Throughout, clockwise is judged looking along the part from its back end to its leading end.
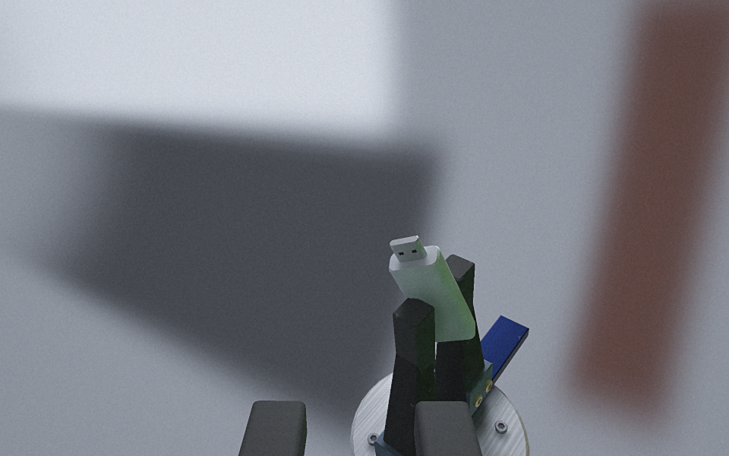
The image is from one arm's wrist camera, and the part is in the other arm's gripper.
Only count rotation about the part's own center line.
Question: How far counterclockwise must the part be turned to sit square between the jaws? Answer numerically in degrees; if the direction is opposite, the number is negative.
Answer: 27

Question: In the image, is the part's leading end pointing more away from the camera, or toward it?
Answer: toward

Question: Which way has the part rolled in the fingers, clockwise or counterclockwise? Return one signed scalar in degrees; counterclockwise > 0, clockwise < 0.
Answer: -27
